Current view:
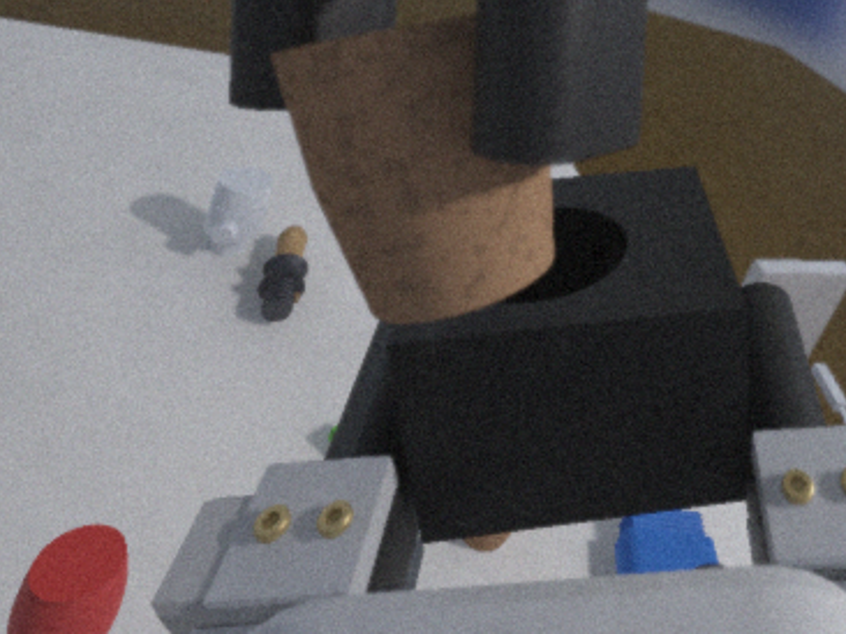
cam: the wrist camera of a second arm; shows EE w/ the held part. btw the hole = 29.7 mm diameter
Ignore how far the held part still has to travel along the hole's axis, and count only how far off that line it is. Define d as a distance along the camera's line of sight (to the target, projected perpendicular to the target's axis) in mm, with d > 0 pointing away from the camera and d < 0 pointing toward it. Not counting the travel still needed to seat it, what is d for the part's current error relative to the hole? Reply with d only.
-20.1

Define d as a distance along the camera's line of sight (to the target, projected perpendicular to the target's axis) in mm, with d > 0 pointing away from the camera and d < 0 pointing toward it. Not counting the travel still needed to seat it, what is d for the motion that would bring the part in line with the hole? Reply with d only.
20.1

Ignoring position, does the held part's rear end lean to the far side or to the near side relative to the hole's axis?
far side

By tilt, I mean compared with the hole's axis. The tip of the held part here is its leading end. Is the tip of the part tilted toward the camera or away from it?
toward

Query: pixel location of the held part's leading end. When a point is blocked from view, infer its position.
(465, 277)

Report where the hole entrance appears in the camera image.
(539, 249)

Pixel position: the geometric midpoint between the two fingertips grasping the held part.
(423, 121)

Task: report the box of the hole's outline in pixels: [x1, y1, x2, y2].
[447, 206, 627, 304]

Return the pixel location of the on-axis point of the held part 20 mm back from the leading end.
(432, 129)

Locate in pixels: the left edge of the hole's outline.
(447, 266)

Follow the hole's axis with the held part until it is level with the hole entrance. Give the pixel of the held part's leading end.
(474, 340)

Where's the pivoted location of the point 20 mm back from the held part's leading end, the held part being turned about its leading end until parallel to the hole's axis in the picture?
(445, 134)

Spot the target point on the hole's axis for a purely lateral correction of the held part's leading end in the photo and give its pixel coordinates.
(533, 197)

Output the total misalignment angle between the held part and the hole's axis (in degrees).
13°
